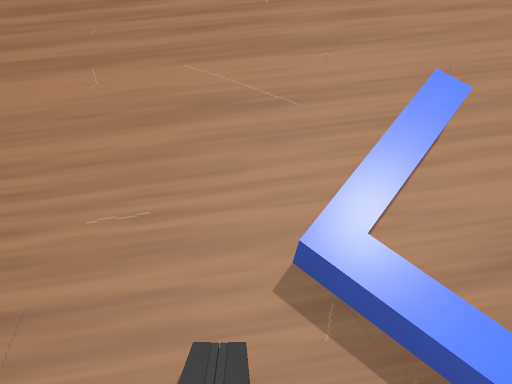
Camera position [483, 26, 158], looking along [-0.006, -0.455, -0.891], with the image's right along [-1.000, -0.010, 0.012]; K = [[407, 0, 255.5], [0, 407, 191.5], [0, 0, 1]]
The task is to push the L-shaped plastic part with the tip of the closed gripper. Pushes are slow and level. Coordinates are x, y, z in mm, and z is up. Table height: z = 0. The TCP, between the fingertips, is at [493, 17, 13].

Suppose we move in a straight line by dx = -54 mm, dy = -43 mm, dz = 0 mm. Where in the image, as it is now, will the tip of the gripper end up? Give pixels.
[368, 244]

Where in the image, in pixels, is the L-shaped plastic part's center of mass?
[396, 220]

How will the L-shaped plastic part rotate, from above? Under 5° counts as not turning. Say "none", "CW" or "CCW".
none
